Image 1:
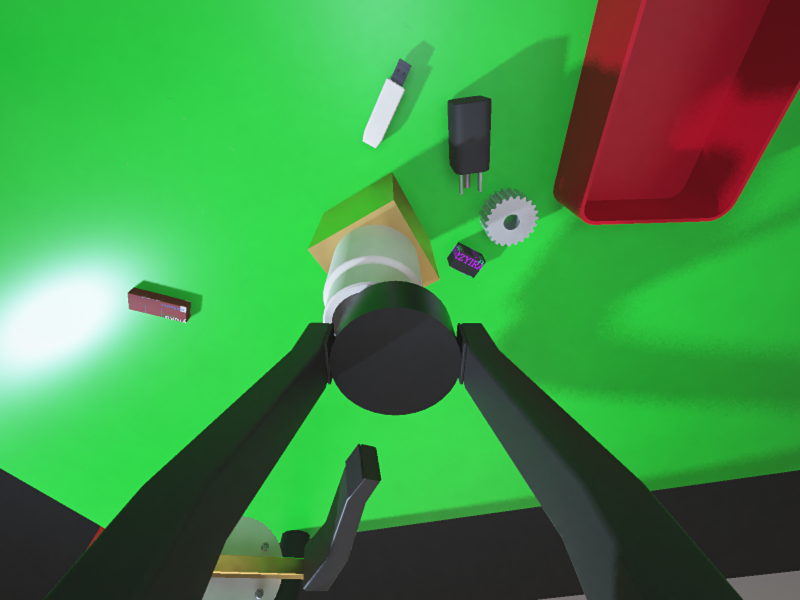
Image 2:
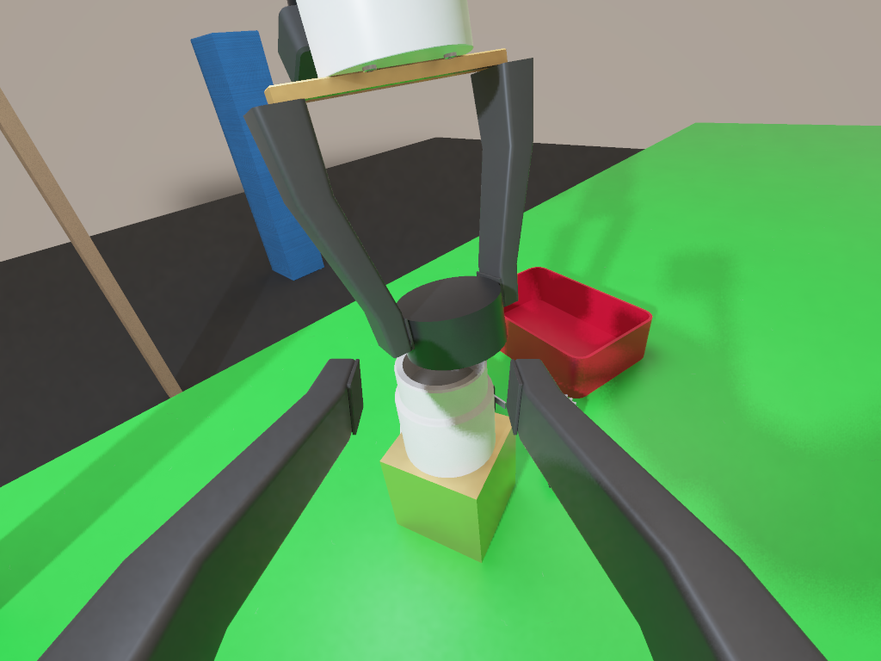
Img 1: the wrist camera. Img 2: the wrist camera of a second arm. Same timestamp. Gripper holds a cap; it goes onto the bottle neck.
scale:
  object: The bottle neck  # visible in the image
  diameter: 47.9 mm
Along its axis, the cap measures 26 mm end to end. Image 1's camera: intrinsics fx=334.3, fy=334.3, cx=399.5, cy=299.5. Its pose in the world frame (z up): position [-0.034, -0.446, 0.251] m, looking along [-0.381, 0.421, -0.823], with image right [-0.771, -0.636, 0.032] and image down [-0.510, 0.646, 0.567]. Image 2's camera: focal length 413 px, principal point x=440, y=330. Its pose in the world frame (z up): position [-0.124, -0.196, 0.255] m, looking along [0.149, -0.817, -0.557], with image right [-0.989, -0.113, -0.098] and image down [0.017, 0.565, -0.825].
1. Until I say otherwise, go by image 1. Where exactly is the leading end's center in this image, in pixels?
x=395, y=332
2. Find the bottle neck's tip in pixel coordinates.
x=372, y=324
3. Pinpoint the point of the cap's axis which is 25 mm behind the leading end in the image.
x=395, y=364
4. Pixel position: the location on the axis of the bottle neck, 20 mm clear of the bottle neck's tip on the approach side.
x=371, y=353
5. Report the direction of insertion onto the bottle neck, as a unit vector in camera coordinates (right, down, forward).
[-0.03, -0.57, 0.82]
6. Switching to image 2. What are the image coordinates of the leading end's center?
x=456, y=342
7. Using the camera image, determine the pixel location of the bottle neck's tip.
x=440, y=360
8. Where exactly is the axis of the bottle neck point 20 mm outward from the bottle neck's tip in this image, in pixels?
x=436, y=327
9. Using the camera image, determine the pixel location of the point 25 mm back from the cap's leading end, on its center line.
x=447, y=298
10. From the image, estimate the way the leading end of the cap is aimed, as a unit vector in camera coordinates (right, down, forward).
[0.20, 0.87, 0.45]
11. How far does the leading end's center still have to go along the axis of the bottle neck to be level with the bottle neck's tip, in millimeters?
6 mm
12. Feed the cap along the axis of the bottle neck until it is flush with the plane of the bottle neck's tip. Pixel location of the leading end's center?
x=457, y=351
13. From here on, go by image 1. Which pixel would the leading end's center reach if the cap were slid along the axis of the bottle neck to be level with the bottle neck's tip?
x=395, y=324
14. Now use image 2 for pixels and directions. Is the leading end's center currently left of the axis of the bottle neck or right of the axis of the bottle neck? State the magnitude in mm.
Right, 9 mm
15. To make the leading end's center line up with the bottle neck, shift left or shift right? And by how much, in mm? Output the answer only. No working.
Left, 9 mm
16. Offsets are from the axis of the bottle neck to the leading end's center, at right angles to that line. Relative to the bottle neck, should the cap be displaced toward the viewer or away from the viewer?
Toward the viewer
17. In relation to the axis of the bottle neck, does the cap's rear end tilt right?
No
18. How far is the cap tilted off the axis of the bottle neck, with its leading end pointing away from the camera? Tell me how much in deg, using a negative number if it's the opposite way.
-7
